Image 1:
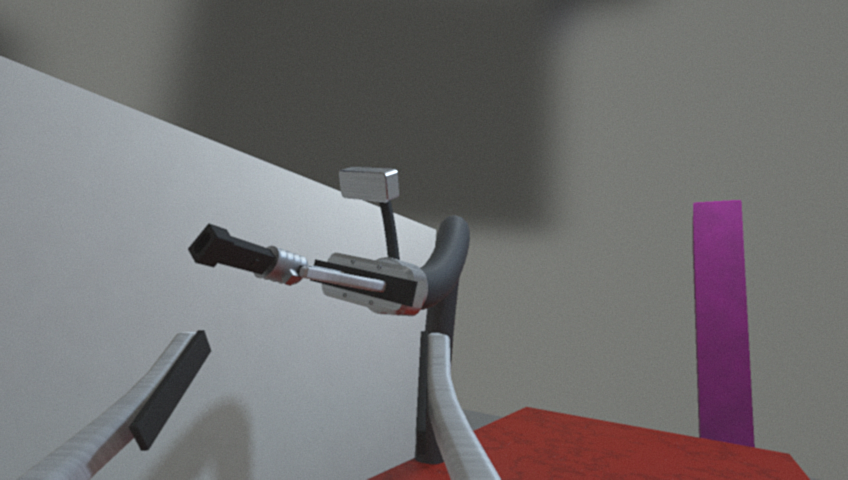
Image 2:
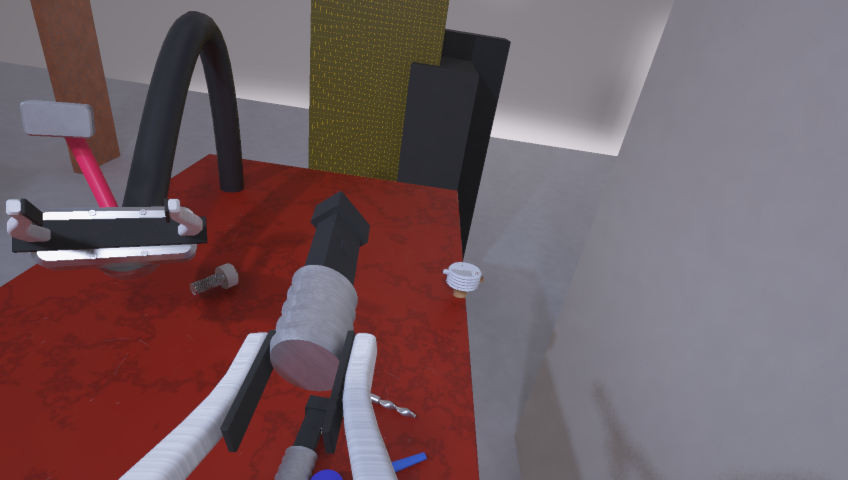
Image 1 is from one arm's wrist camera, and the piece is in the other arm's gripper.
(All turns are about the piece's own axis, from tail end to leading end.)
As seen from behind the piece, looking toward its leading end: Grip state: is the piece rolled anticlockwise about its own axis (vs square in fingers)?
yes

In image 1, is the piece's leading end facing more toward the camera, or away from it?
toward

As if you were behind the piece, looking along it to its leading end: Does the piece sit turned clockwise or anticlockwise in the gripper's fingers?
anticlockwise
